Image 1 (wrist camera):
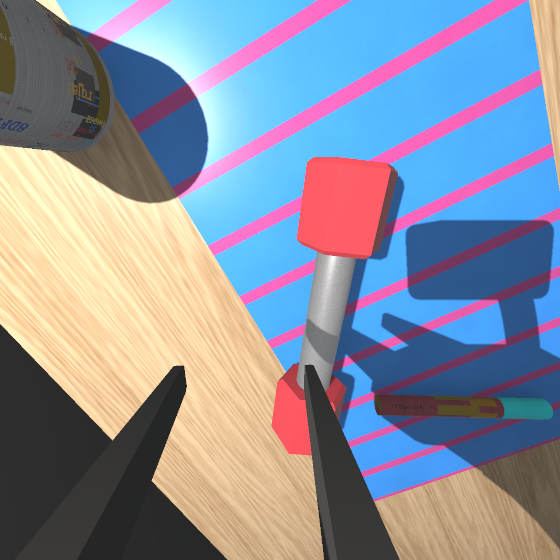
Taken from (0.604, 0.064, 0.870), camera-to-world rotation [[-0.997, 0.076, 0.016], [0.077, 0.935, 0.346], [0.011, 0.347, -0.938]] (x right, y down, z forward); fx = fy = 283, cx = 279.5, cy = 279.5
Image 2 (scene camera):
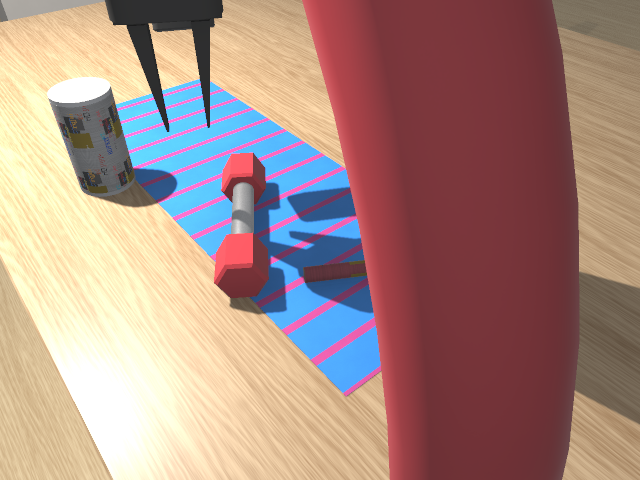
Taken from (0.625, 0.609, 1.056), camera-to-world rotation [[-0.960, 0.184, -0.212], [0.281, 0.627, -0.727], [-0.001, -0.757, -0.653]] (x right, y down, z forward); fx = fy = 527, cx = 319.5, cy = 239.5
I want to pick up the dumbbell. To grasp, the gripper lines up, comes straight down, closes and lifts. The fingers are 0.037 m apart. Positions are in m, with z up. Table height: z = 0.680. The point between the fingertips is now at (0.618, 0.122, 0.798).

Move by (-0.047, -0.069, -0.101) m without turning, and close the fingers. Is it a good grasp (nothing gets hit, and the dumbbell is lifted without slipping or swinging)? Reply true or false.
false

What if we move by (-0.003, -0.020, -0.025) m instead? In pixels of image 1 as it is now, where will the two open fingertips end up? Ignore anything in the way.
(204, 287) and (304, 286)

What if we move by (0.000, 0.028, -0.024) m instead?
(215, 392) and (302, 392)

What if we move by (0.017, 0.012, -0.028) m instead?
(170, 357) and (258, 357)

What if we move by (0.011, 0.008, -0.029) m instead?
(184, 348) and (272, 347)

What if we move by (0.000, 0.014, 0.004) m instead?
(190, 420) and (307, 419)

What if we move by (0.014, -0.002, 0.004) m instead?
(133, 382) and (258, 381)

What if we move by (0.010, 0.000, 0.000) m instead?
(152, 378) and (271, 377)
